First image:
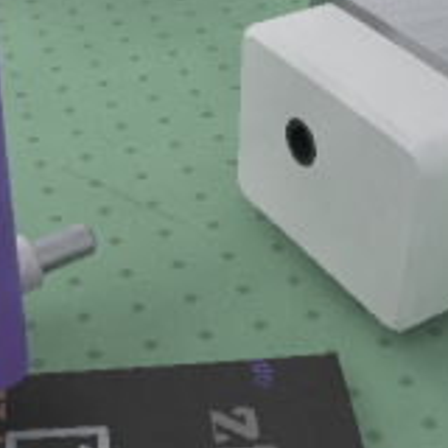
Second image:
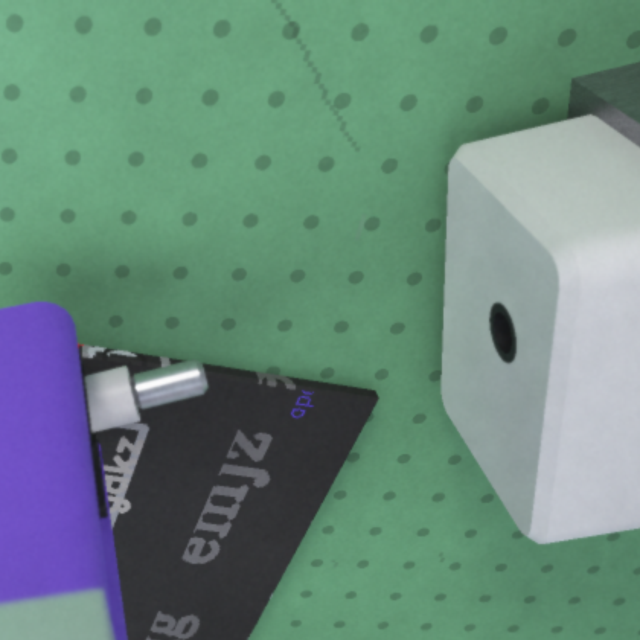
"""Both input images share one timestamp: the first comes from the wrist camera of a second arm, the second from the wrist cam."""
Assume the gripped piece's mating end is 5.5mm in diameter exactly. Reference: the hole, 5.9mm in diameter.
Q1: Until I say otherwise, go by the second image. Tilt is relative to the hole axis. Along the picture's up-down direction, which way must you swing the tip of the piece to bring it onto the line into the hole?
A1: Downward

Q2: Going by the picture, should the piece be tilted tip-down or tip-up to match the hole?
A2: tip-down

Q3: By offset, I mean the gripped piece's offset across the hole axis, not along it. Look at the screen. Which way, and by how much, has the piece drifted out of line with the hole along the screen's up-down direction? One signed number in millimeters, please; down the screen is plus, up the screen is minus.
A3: -3 mm

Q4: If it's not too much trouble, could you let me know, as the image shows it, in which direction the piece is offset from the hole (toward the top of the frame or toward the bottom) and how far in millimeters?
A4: Toward the top of the frame, 3 mm

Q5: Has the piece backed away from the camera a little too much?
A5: Yes
